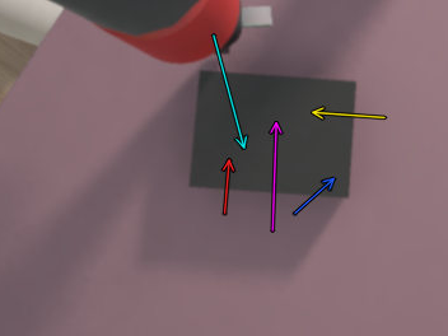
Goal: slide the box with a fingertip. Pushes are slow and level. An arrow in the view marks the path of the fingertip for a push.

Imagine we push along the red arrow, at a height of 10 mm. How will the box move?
It slides, and turns clockwise by about 15° (seen from above).
